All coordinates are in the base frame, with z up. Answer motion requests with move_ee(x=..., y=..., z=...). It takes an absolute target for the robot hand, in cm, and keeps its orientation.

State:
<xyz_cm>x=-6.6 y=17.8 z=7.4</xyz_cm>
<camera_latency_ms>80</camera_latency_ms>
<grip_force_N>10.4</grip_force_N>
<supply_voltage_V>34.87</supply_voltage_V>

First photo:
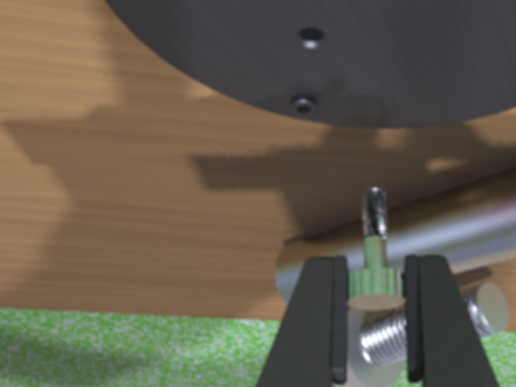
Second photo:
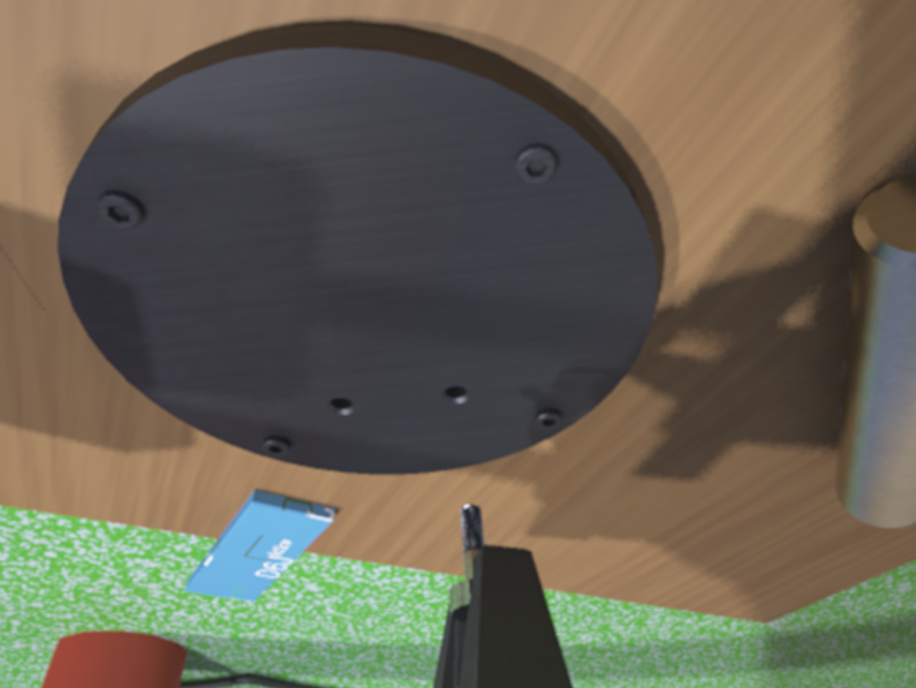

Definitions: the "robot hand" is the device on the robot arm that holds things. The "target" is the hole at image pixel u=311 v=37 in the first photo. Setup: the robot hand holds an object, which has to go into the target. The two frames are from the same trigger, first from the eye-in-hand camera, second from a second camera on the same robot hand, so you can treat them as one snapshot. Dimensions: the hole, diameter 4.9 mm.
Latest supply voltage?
34.87 V
